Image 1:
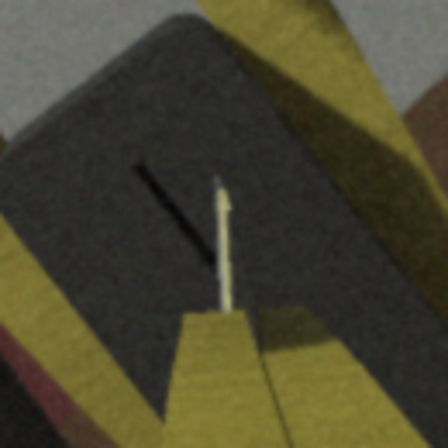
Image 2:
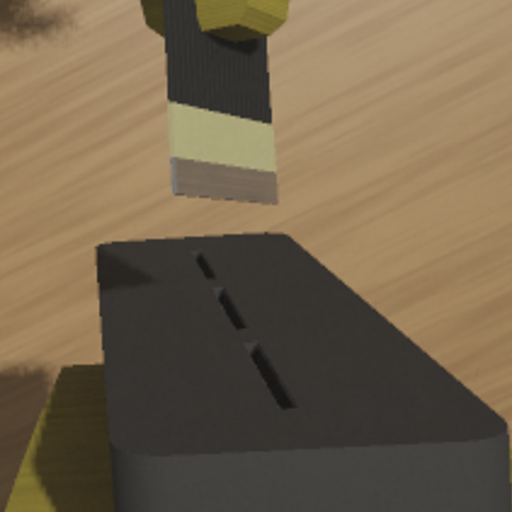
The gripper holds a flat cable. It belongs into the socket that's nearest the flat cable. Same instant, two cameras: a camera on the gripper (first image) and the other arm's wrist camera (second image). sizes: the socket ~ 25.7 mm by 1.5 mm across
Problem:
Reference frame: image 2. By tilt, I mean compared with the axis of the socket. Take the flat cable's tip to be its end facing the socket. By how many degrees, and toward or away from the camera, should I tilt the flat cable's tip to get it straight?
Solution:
12 degrees, away from the camera.
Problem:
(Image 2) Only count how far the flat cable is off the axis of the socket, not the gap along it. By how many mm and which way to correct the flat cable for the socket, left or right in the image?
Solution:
3 mm right
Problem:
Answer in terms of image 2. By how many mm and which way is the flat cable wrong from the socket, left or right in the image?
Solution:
3 mm left
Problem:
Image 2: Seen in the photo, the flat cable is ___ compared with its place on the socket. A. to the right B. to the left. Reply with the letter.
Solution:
B
